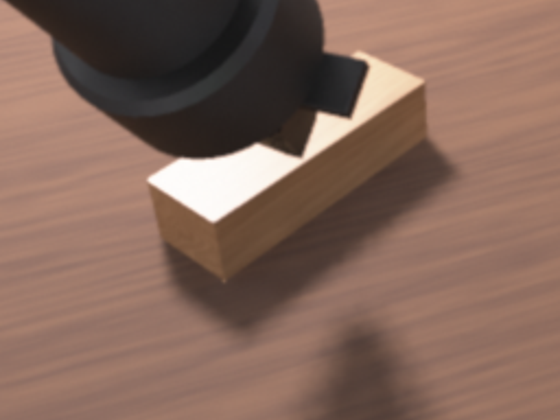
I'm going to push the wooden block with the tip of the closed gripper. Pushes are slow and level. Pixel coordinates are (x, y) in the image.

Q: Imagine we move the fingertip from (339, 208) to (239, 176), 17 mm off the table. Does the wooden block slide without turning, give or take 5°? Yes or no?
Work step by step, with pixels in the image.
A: In the image, it goes mostly left.
The center of mass is at (297, 156). Projected to the push's height, it's at (297, 151).
The push's line passes below the center of mass.
Pushing left, below the center of mass, turns it clockwise.
Answer: No
